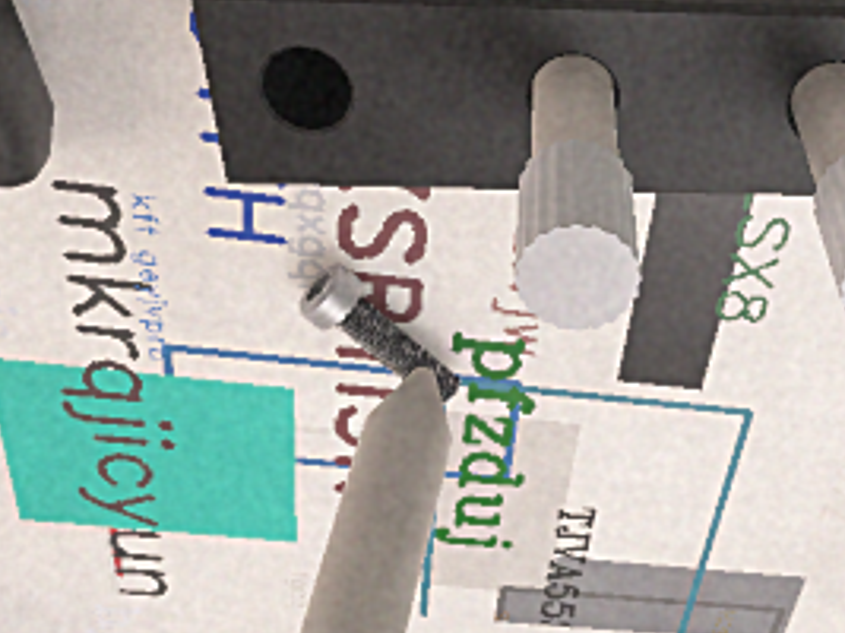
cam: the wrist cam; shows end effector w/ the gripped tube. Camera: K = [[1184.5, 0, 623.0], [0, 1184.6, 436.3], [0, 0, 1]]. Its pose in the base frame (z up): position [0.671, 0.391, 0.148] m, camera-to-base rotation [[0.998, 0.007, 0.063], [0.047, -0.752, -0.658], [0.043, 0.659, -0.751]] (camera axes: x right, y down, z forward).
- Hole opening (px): [306, 91]
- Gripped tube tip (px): [424, 374]
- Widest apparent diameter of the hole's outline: 93 px
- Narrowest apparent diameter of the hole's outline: 78 px
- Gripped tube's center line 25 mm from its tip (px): [363, 595]
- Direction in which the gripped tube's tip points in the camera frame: [0.10, -0.77, 0.63]
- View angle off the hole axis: 27°
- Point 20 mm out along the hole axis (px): [271, 190]
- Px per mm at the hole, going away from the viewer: 9.0
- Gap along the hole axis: 23.9 mm
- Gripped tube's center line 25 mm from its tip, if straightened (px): [398, 565]
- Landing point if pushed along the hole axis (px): [442, 242]
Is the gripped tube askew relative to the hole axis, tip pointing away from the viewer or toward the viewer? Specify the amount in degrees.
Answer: Toward, 12°
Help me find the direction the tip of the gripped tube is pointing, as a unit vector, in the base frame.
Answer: [0.13, 0.17, -0.98]
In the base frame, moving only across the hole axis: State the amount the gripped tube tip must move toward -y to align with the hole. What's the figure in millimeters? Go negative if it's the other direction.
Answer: -17.6
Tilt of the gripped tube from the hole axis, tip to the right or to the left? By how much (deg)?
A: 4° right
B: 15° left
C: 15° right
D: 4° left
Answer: A
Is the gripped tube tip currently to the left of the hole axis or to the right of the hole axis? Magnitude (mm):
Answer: Right, 17.2 mm
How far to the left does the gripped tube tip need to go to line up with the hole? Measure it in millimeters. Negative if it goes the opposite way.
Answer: 17.2
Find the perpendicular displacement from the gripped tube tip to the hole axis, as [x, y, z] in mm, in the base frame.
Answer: [-12.7, 17.6, 0.0]
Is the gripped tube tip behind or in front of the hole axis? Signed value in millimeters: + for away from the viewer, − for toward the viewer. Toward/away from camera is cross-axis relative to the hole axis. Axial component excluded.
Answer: 13.3
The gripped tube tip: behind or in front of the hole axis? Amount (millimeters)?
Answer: Behind, 13.3 mm
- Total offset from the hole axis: 21.7 mm
